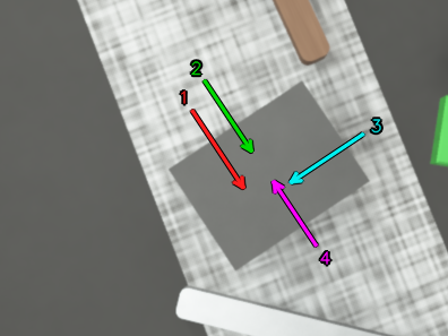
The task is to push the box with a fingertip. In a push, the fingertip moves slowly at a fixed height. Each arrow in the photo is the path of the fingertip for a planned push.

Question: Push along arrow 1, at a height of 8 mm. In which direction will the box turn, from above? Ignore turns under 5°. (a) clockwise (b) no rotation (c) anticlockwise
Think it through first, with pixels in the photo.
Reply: The push goes from [192, 111] to [243, 187].
In the photo, it goes mostly down.
The center of mass is at [267, 177].
The push's line passes left of the center of mass.
Pushing down, left of the center of mass, turns it counterclockwise.
Answer: c
